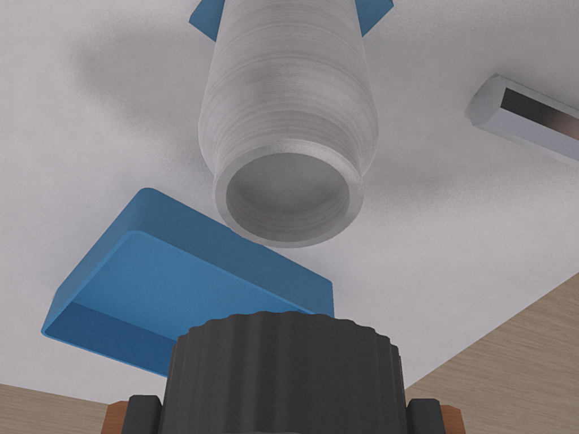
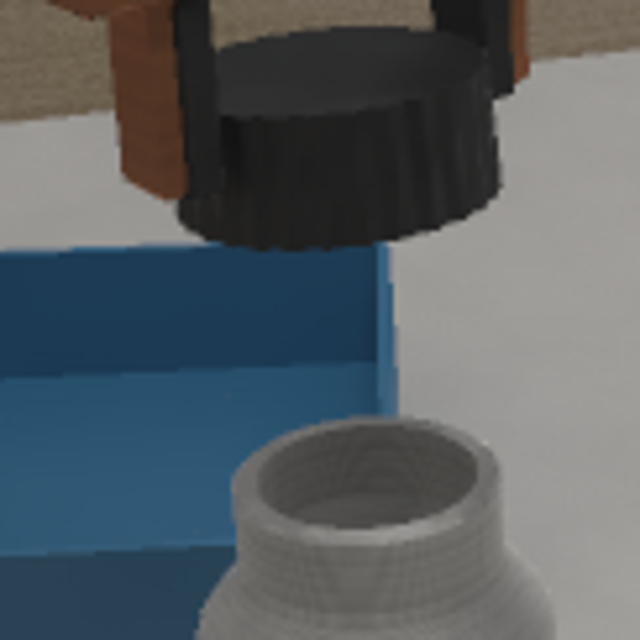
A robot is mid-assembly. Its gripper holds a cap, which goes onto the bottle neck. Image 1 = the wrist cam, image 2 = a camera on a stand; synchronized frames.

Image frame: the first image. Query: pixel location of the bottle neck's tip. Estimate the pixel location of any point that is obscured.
(287, 201)

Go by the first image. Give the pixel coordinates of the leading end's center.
(286, 361)

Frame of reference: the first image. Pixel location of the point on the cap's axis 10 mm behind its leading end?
(284, 414)

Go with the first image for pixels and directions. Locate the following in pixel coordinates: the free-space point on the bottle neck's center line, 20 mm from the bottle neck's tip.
(287, 263)

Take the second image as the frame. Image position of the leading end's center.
(341, 198)

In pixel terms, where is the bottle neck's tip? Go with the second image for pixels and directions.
(368, 475)

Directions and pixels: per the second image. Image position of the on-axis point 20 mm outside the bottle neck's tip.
(359, 352)

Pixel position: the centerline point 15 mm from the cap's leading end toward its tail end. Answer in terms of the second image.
(327, 94)

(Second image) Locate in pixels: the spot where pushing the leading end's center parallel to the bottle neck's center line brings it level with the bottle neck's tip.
(359, 471)

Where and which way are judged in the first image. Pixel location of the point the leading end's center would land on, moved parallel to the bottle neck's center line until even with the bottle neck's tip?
(287, 206)

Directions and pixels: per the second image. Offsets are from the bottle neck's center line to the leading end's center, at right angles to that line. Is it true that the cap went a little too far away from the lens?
Yes

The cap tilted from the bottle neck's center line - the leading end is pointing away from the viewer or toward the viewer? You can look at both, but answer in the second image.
toward

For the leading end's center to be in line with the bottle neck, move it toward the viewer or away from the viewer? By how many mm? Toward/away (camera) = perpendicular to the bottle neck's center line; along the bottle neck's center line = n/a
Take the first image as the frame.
toward, 1.9 mm
